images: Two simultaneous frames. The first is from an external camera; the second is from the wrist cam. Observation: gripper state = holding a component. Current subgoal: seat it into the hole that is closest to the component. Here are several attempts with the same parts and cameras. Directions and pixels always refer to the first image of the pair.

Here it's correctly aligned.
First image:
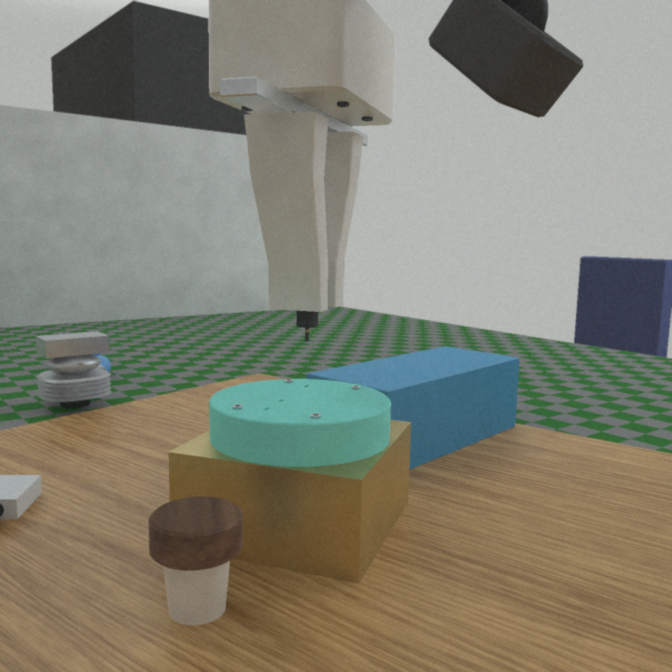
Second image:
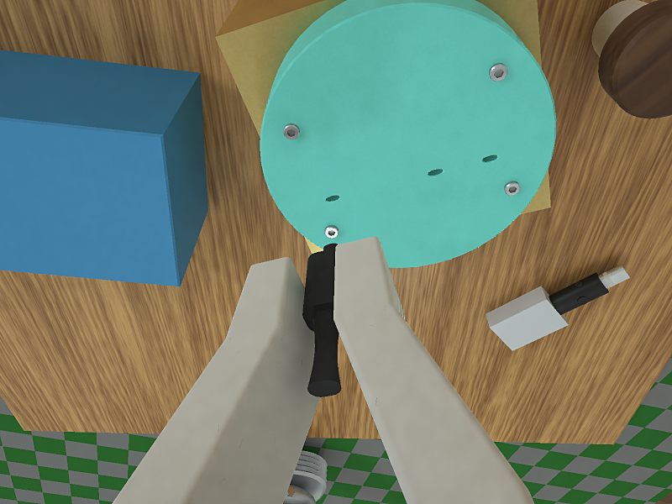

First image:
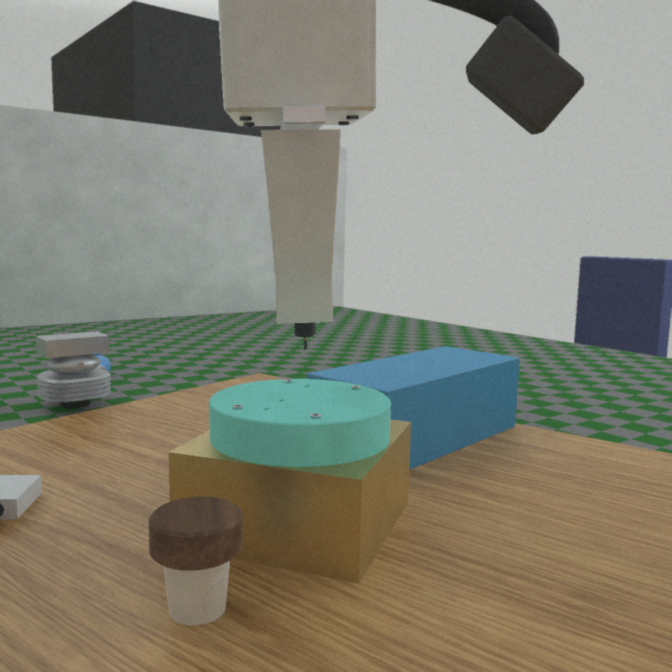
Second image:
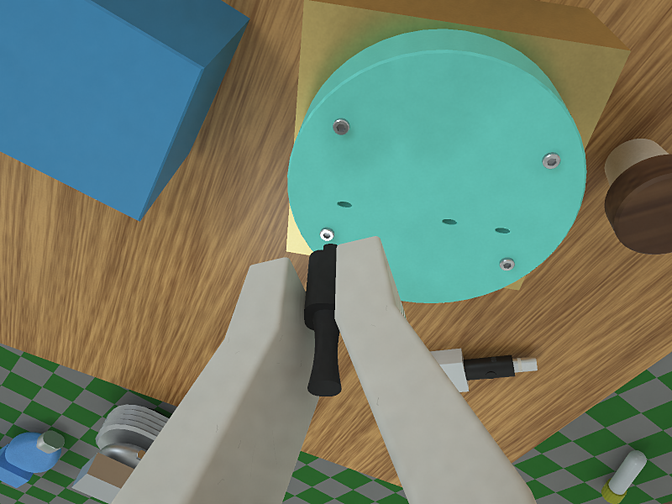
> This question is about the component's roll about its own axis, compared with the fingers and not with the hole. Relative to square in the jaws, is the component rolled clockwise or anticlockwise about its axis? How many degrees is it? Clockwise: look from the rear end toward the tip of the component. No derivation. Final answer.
18 deg clockwise

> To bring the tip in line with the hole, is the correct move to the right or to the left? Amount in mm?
0.6 mm right

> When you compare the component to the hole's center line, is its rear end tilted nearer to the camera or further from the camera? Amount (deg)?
5 deg nearer

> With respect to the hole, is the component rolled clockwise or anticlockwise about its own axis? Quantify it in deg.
6 deg anticlockwise
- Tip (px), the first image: (305,348)
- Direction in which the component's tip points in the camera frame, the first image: [0.02, 0.97, 0.24]
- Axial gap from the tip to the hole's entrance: 16.9 mm

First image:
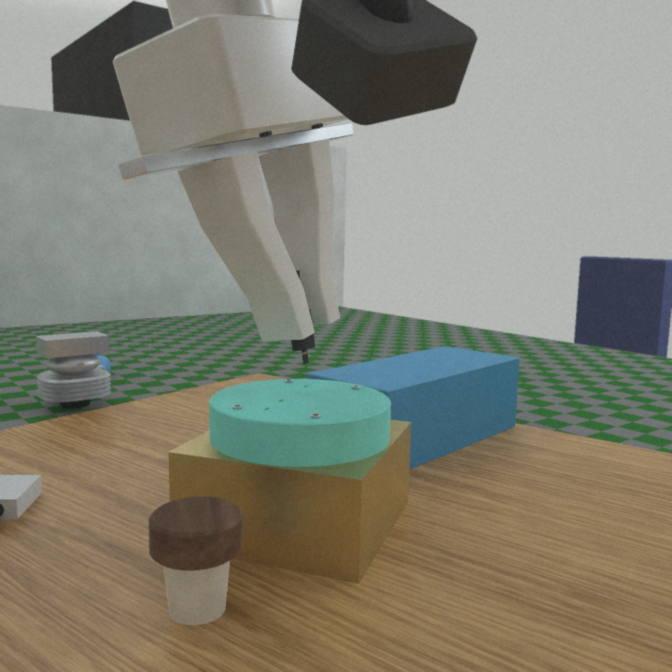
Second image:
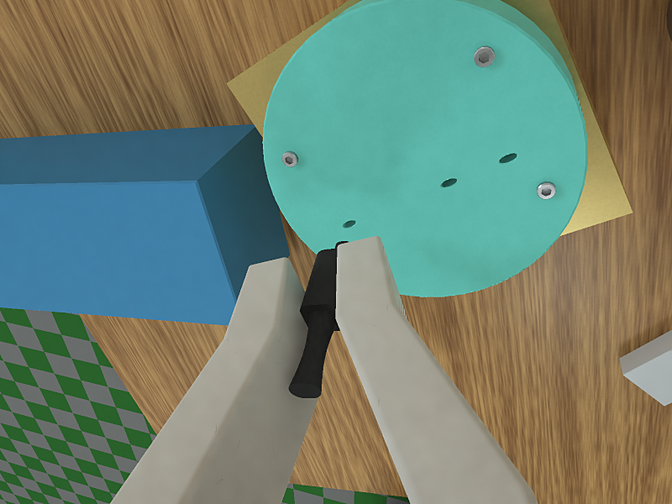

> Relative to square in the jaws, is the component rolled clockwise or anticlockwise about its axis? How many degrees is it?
2 deg clockwise

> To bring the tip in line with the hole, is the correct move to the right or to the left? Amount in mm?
0.2 mm right

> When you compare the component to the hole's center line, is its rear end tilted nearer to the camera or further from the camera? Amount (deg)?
3 deg further

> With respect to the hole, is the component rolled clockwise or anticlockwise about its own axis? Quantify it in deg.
19 deg clockwise
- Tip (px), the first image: (306,363)
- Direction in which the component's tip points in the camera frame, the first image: [0.13, 0.99, 0.11]
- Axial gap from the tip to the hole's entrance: 10.8 mm

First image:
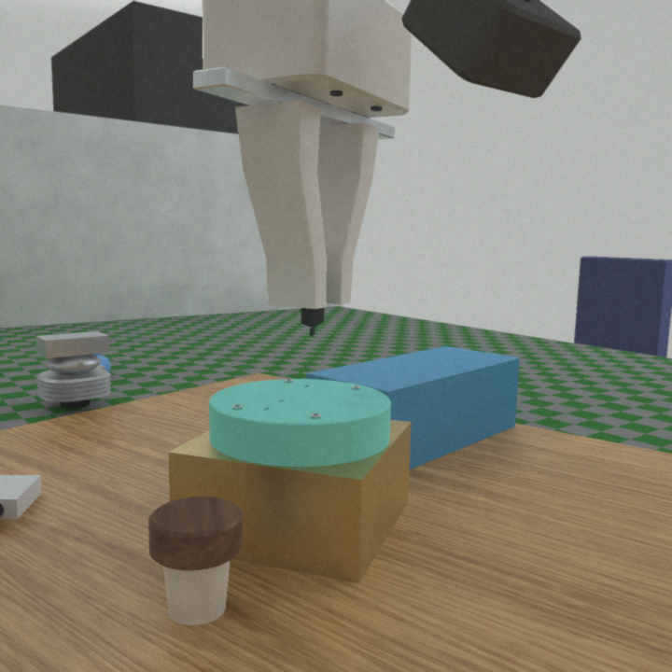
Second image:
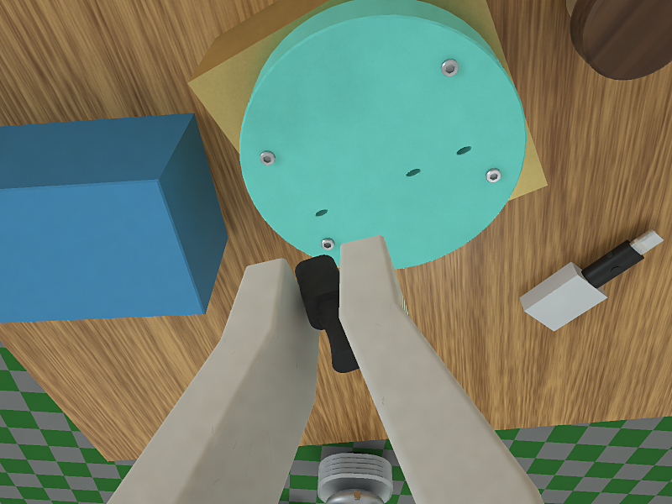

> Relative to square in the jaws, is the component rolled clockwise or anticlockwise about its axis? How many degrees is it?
3 deg clockwise

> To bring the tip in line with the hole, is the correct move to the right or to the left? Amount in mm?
2.4 mm left

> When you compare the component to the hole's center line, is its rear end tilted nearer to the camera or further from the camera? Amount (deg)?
19 deg nearer

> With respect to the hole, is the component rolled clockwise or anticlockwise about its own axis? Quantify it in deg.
16 deg clockwise
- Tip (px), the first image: (312,335)
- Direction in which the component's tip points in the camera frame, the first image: [-0.03, 0.88, 0.47]
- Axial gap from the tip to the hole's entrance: 23.7 mm

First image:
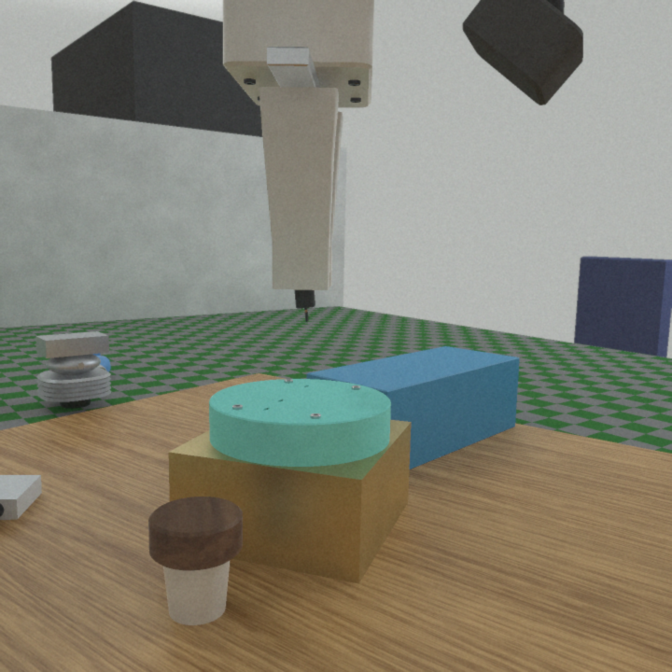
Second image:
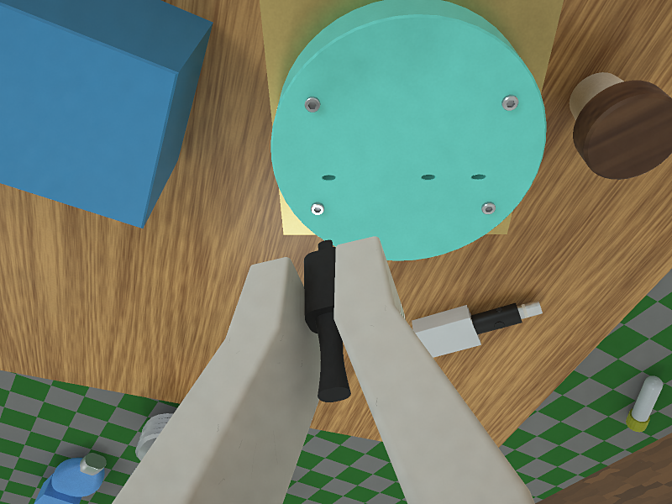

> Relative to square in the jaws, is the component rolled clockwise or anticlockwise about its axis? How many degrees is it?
0 deg

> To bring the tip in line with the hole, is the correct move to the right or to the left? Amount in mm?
0.1 mm right

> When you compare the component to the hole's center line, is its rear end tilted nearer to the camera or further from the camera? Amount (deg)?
2 deg nearer

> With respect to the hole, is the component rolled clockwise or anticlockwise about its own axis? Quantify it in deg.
17 deg anticlockwise
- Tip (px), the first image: (307,321)
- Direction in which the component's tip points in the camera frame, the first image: [0.08, 0.98, 0.20]
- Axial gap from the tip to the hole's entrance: 29.8 mm

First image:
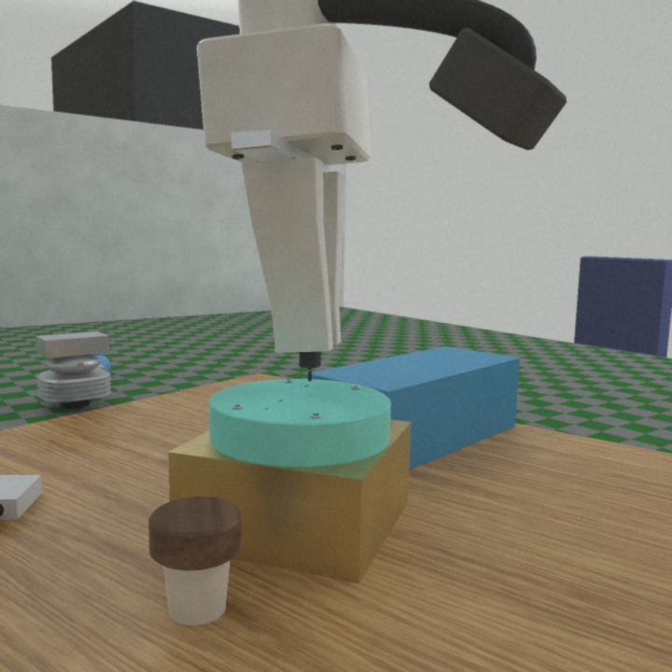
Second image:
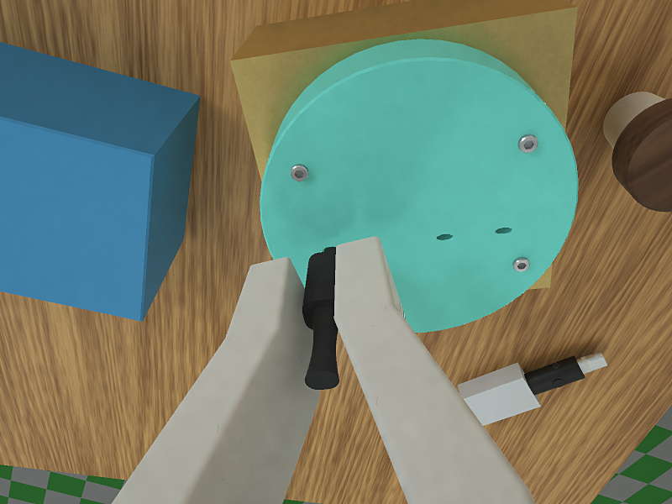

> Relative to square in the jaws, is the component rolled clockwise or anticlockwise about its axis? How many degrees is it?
8 deg clockwise

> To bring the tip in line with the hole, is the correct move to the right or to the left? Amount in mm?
1.6 mm left

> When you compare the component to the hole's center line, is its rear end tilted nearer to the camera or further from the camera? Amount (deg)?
0 deg

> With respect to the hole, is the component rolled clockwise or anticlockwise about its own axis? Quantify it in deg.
0 deg
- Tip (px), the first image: (309,380)
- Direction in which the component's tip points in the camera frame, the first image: [-0.02, 0.99, 0.15]
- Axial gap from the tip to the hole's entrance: 2.8 mm
